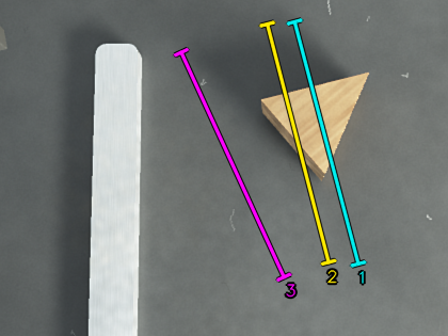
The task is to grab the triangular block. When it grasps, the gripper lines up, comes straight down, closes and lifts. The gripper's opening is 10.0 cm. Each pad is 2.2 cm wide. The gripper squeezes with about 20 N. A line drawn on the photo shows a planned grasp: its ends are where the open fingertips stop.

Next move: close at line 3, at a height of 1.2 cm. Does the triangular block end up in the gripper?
No
